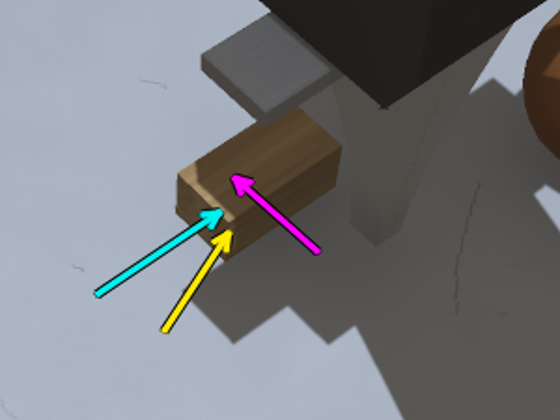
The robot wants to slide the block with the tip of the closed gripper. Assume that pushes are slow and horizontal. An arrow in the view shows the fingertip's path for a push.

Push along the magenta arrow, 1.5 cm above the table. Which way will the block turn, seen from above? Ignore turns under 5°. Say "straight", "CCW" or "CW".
CW
